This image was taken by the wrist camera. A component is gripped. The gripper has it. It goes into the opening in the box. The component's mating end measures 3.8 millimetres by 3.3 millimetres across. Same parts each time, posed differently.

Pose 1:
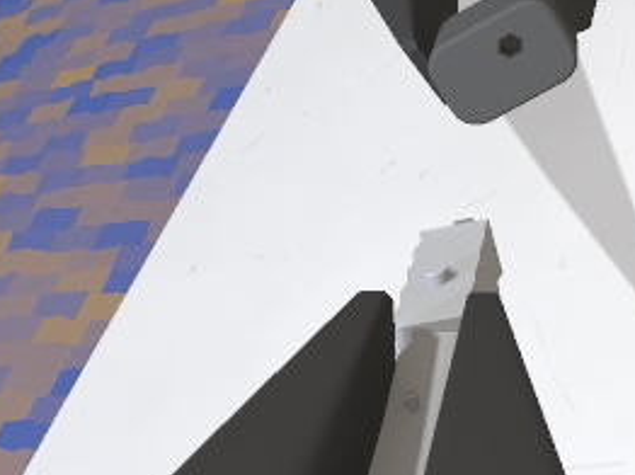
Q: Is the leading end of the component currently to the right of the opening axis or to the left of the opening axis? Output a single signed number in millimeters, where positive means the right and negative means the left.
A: -1.8

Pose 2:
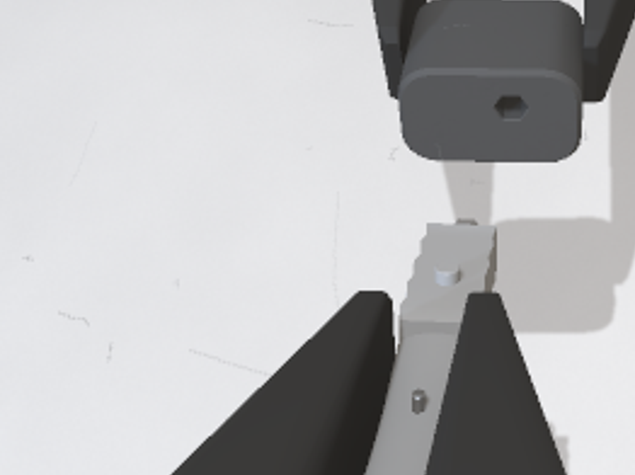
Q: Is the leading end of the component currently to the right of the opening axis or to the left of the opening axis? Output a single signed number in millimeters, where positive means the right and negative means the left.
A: -3.5

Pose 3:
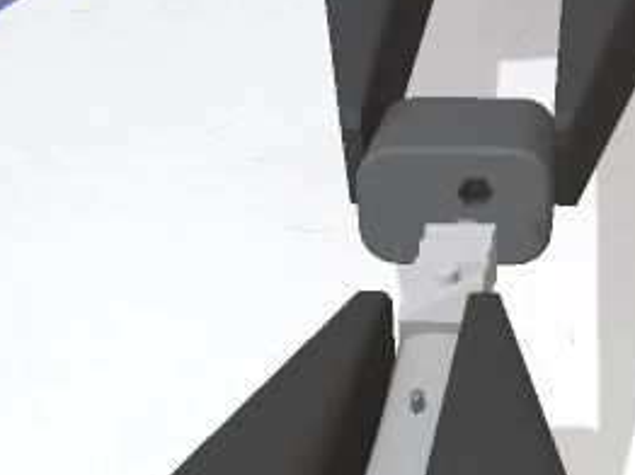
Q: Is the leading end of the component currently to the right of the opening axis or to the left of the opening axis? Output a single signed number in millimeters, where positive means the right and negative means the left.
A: 0.0
